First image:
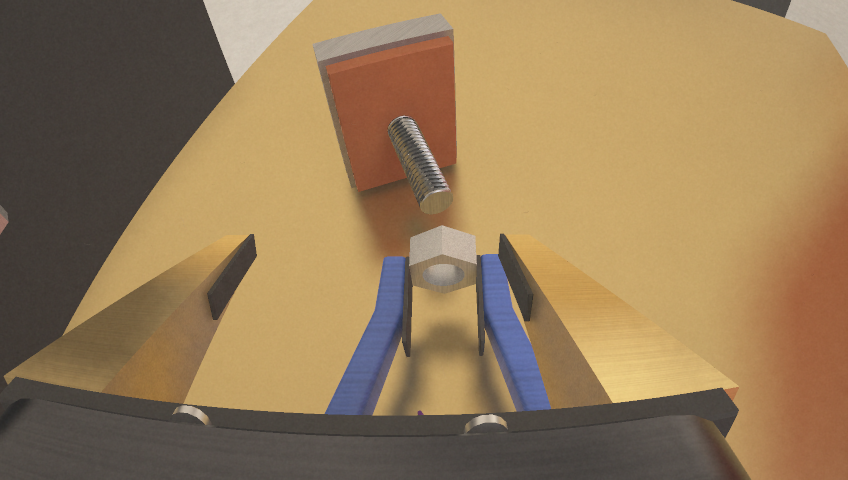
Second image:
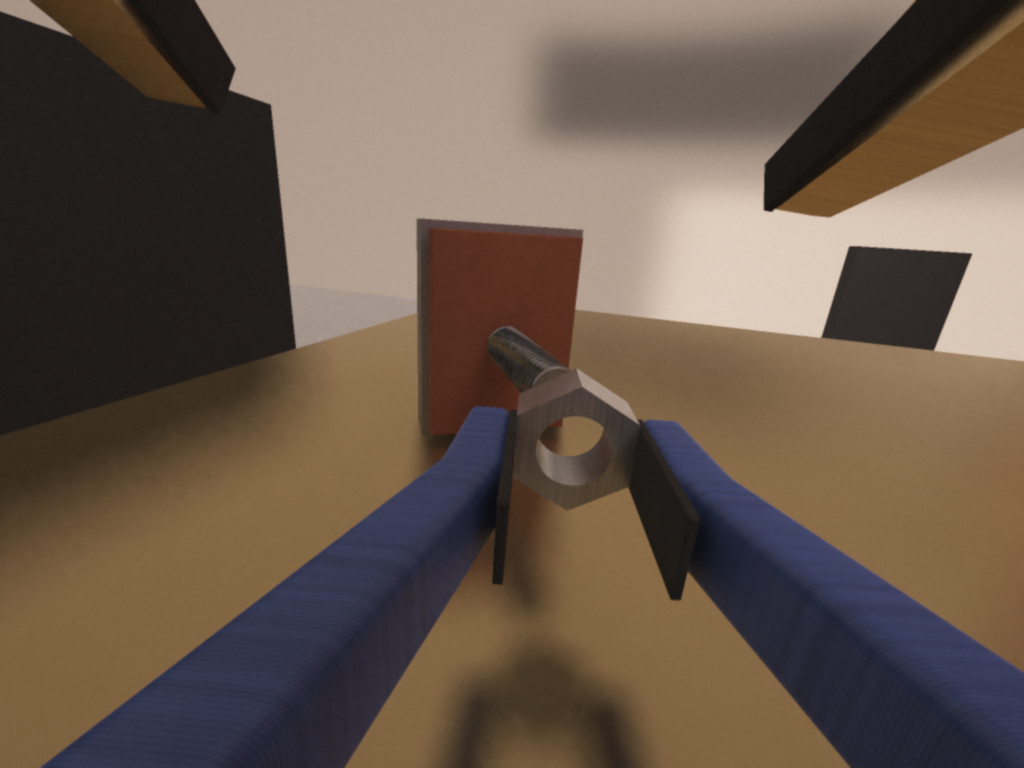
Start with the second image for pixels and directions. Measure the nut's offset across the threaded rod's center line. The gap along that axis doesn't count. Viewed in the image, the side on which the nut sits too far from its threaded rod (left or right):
Left

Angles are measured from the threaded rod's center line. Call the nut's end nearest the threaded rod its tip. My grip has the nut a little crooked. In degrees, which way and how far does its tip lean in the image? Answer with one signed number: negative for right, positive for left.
-19°

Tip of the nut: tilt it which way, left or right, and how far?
19° to the left

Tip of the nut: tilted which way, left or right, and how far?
19° to the right
